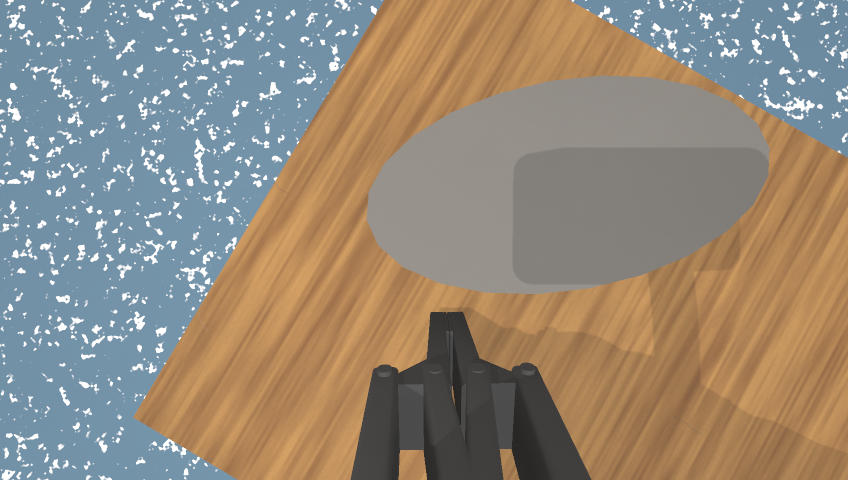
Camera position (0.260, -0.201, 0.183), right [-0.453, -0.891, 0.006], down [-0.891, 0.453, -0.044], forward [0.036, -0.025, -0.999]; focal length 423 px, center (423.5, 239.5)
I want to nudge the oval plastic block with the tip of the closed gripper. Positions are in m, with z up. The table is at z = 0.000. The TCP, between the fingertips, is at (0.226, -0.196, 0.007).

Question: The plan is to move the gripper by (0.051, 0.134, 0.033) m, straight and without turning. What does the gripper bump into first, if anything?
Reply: Nothing

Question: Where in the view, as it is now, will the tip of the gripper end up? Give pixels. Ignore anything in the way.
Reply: (20, 402)

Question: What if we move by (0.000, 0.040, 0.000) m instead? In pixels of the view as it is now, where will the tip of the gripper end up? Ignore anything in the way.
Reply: (360, 382)
